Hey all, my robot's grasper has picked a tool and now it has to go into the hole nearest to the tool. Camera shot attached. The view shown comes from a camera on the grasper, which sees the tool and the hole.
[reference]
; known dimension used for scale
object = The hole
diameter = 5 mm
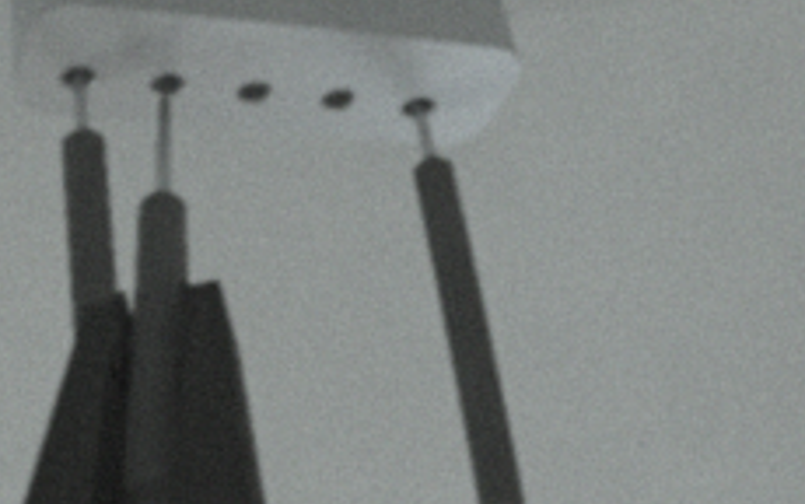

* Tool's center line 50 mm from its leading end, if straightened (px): [199, 410]
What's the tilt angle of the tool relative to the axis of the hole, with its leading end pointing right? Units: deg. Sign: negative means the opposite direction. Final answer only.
3
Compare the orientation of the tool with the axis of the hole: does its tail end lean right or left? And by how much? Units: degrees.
Left, 3°
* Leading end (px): [164, 95]
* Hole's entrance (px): [168, 86]
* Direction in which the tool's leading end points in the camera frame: [0.06, -0.53, 0.85]
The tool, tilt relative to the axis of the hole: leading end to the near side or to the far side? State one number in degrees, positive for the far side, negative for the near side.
28
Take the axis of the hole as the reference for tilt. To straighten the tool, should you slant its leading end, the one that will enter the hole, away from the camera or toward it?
toward
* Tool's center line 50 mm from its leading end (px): [161, 283]
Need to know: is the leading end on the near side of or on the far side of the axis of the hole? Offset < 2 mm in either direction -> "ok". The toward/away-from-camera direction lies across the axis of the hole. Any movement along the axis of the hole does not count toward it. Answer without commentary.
ok
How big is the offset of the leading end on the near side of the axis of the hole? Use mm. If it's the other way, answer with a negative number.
0.2
